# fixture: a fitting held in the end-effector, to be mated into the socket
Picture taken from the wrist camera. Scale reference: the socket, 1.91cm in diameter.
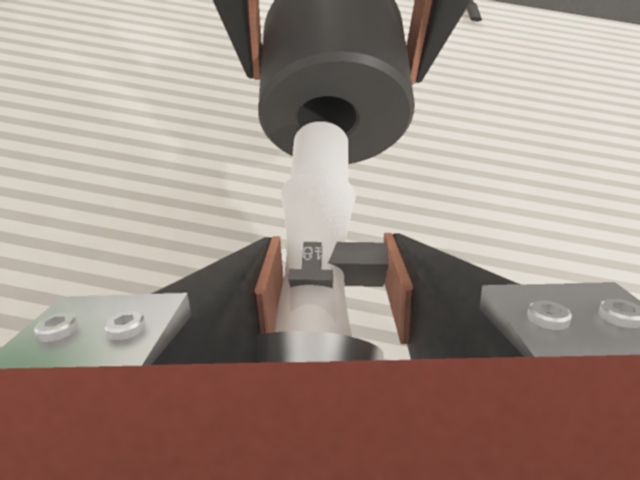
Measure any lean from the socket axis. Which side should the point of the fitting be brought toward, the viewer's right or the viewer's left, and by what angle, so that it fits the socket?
The viewer's left, 3.0°
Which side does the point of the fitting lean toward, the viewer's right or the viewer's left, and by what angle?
The viewer's right, 3.0°
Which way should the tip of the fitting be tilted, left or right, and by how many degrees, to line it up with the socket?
Left, 3.0 degrees
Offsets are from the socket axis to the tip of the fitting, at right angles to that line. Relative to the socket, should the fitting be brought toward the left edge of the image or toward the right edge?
It should be brought toward the right edge.
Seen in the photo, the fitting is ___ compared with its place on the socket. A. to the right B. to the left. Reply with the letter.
B
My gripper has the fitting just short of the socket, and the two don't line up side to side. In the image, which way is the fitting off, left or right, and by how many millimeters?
Left, 1.9 mm
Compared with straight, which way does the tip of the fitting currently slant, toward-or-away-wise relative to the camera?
Away from the camera
